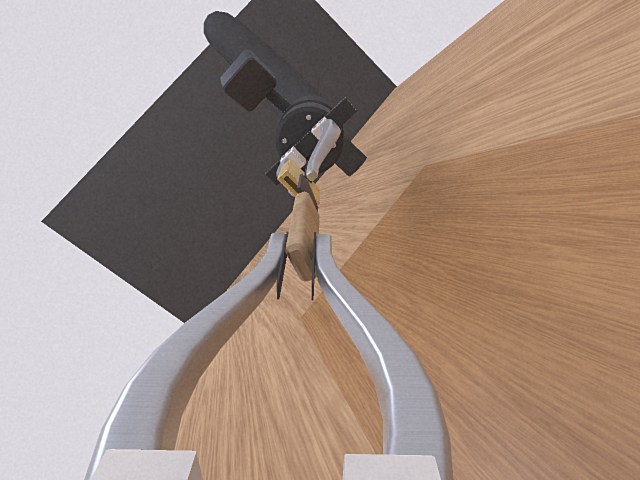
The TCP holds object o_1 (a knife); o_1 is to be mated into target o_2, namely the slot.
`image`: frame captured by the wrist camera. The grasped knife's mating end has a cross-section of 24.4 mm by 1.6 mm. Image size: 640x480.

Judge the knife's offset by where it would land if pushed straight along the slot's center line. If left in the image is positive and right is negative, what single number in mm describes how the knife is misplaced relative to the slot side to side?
-6.6 mm
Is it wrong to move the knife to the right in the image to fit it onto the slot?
Yes
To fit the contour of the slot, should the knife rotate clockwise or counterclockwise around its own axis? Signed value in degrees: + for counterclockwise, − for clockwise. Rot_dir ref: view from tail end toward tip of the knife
19
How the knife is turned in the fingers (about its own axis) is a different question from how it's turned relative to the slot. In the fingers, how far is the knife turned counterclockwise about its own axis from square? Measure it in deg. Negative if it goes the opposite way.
24
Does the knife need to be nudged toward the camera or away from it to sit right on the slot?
Away from it
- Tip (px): (309, 186)
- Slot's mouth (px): (298, 191)
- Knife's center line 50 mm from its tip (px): (306, 219)
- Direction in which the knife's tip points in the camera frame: [0.01, -0.47, 0.88]
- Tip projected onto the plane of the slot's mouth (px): (310, 182)
